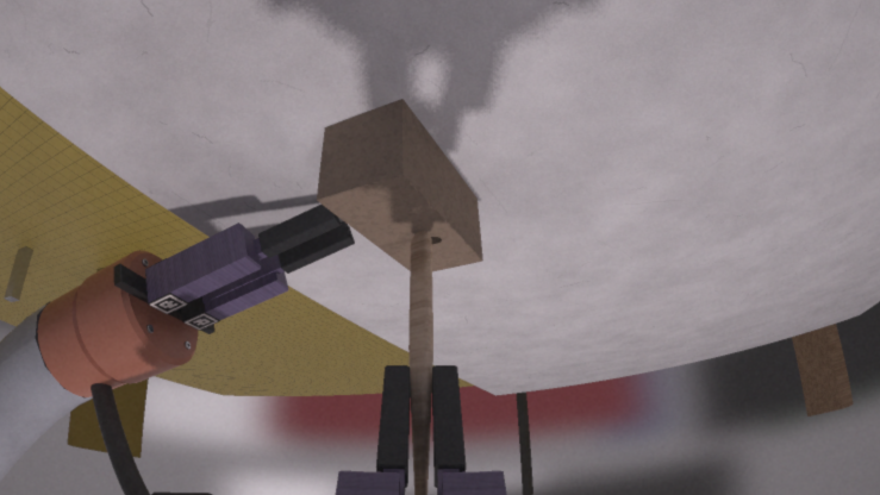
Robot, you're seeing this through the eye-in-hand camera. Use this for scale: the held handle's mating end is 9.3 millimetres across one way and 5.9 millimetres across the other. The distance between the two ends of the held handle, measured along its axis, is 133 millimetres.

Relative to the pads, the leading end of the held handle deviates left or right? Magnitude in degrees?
0°

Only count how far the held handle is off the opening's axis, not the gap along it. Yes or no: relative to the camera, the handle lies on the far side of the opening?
No

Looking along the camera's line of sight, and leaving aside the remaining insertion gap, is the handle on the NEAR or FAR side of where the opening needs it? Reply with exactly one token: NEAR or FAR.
NEAR

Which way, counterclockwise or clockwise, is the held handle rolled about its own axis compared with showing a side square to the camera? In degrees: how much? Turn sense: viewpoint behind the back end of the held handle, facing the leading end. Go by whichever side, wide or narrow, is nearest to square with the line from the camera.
30° counterclockwise

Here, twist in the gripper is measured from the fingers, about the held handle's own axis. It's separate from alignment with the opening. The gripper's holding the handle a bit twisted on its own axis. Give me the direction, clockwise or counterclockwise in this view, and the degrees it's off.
Counterclockwise, 29°

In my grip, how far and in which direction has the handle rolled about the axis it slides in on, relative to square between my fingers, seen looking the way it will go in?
29° counterclockwise

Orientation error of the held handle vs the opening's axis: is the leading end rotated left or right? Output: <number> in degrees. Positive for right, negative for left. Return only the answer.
1

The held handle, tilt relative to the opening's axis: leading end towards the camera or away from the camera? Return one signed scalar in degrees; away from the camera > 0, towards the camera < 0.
13

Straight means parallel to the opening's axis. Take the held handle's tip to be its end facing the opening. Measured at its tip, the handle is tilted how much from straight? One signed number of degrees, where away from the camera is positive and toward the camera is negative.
+13°
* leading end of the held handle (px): [421, 233]
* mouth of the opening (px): [430, 241]
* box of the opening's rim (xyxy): [418, 236, 441, 245]
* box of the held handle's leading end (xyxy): [414, 230, 427, 237]
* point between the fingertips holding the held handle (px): [421, 377]
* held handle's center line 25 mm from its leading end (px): [421, 282]
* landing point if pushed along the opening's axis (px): [421, 231]
